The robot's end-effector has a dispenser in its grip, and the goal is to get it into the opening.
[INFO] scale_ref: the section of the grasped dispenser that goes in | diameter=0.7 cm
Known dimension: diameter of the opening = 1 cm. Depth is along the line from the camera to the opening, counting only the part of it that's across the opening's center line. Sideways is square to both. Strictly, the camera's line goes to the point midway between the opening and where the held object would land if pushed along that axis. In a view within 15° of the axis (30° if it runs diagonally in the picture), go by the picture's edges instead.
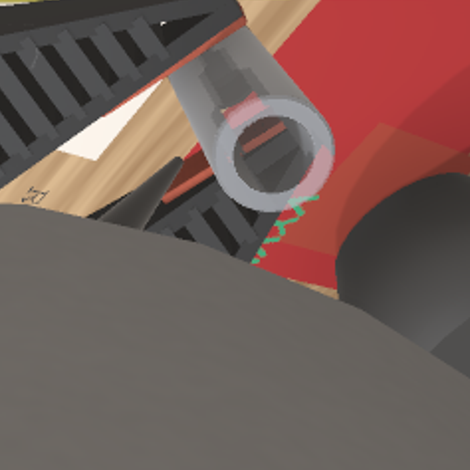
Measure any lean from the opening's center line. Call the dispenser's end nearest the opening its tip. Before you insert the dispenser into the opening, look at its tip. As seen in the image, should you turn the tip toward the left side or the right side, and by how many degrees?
The left side, 18 degrees
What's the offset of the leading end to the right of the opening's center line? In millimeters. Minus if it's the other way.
-11
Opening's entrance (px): (273, 154)
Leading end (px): (177, 161)
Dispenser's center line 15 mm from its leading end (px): (145, 199)
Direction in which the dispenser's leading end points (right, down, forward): [0.38, -0.26, 0.89]
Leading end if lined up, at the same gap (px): (277, 161)
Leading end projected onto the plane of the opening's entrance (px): (175, 155)
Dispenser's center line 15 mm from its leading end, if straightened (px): (194, 200)
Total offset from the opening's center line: 12 mm
